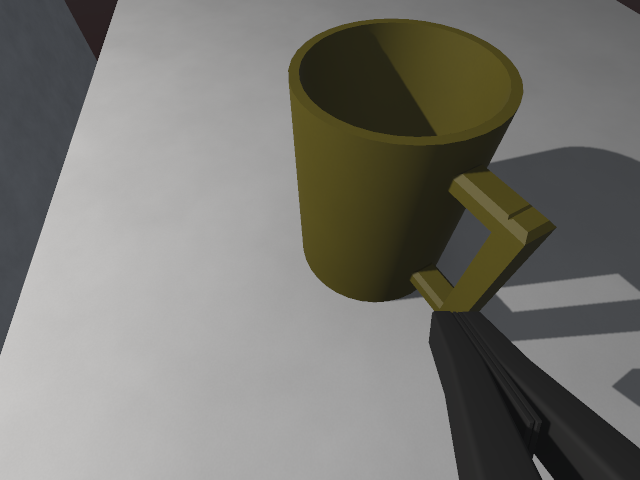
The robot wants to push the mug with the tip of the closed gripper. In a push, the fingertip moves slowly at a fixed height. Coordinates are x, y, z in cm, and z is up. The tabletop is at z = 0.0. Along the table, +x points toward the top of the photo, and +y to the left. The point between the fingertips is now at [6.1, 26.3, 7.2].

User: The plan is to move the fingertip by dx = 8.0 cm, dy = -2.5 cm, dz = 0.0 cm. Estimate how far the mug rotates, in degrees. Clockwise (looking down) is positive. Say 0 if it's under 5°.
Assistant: -46

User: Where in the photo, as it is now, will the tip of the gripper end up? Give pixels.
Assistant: [472, 127]

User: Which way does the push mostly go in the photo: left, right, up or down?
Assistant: up

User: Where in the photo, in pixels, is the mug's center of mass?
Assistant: [387, 196]
